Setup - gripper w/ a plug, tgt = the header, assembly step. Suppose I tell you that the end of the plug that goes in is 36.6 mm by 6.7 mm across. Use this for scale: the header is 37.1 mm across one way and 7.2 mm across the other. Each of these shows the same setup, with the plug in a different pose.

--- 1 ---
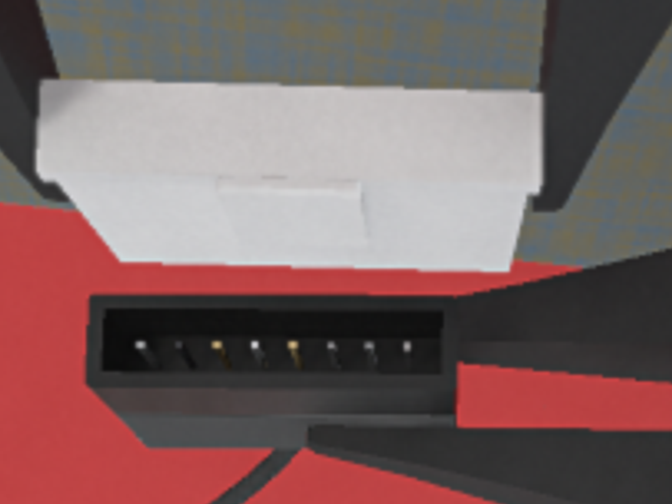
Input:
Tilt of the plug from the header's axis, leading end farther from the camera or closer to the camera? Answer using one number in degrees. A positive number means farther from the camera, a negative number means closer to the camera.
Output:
5
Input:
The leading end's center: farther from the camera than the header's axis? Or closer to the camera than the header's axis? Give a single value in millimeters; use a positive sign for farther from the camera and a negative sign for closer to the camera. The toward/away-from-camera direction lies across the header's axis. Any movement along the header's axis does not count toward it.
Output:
2.3

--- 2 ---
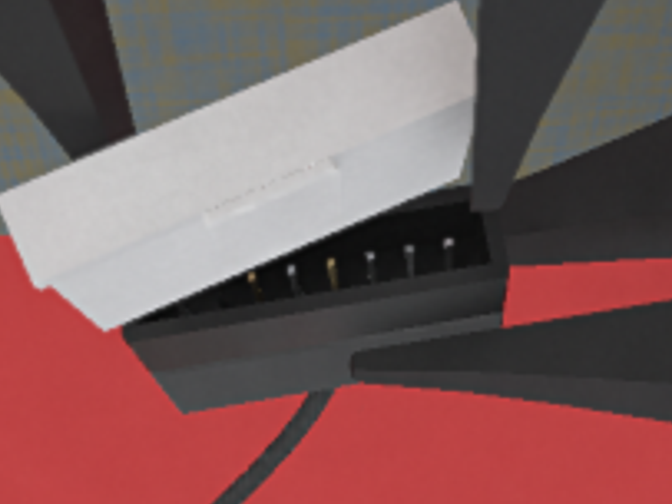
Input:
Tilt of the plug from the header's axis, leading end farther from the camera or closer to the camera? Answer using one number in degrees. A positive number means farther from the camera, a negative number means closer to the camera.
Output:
9

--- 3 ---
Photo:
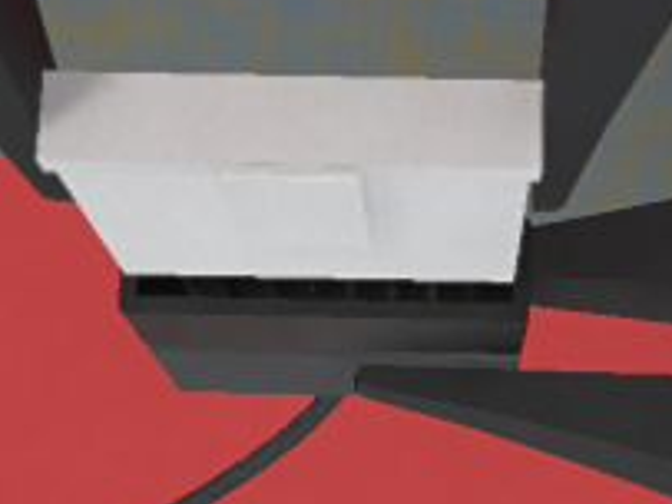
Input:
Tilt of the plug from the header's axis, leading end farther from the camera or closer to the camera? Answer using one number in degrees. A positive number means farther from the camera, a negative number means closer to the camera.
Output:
0
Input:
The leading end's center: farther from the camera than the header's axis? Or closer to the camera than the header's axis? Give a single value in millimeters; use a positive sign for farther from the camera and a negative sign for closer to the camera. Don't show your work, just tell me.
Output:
0.0

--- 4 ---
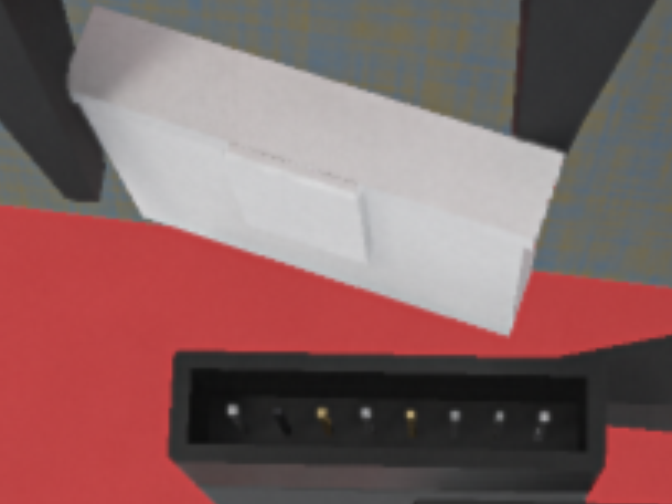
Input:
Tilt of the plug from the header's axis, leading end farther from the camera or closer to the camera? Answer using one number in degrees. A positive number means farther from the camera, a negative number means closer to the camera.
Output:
0
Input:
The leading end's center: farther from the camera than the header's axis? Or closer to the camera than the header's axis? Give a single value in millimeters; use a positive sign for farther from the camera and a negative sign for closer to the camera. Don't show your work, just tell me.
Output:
16.7

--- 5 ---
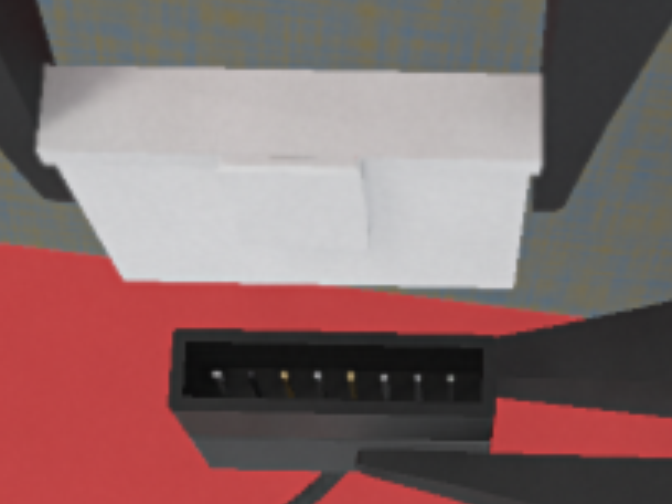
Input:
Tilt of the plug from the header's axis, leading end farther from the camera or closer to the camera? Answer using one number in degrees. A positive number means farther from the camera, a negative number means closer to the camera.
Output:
-1
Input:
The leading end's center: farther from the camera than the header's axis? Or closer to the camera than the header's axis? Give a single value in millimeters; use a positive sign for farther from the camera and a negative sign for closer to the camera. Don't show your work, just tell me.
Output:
-1.5

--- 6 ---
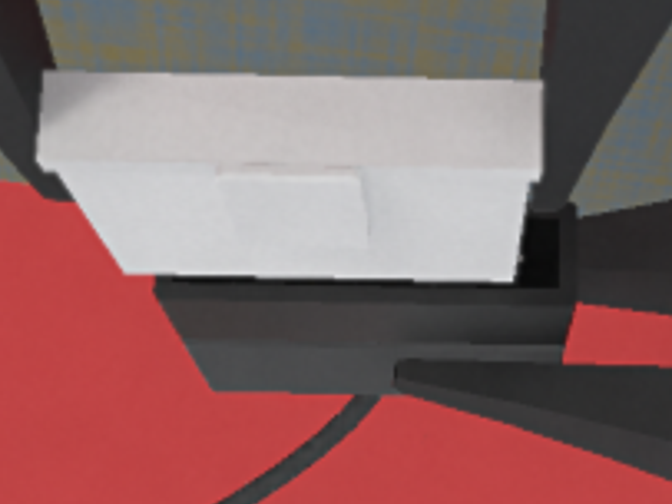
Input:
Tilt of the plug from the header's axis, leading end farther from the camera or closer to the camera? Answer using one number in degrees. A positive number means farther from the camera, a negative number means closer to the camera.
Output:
2

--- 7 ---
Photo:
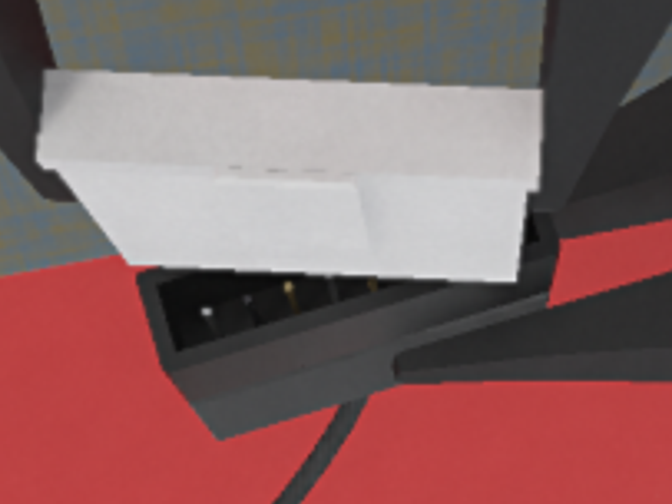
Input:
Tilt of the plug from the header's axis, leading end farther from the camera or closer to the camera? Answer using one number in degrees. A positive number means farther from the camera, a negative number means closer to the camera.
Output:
1
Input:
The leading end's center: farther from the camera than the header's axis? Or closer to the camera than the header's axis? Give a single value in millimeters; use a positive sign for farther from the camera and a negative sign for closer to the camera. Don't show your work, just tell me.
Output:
1.2

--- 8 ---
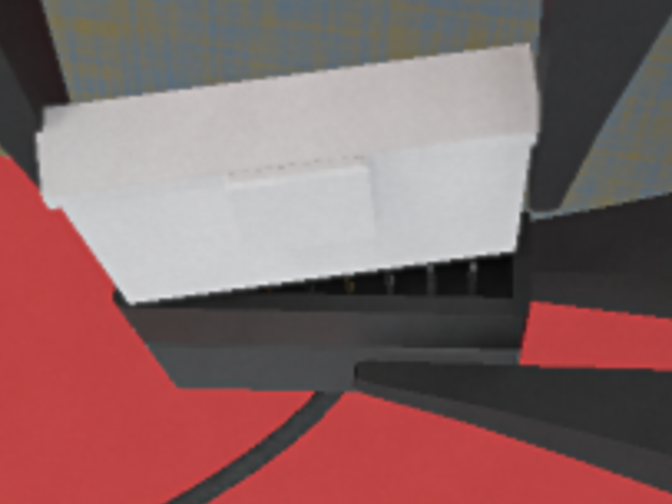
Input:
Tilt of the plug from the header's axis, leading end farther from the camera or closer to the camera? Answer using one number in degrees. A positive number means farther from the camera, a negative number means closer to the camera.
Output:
0
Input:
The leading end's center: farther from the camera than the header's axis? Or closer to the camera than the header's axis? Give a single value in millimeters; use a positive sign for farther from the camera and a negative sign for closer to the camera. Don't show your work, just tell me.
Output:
0.0
